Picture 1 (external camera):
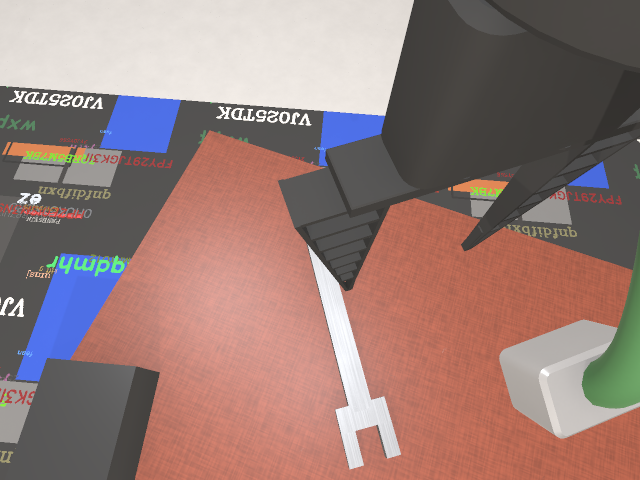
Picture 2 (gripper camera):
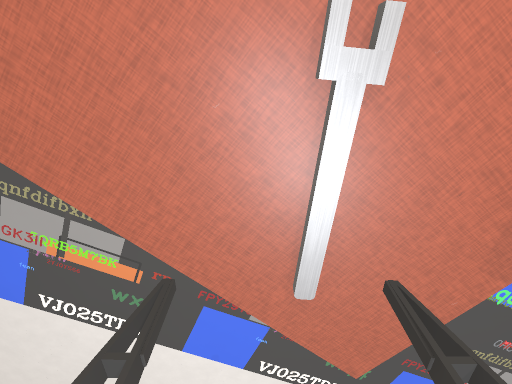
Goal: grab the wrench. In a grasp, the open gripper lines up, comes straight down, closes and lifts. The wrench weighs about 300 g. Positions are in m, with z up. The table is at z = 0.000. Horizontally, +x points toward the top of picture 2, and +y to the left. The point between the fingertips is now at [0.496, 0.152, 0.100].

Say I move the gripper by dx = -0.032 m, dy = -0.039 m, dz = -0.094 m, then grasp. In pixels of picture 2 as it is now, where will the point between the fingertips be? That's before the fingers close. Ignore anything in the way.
[324, 223]

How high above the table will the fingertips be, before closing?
0.006 m

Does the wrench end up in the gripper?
Yes
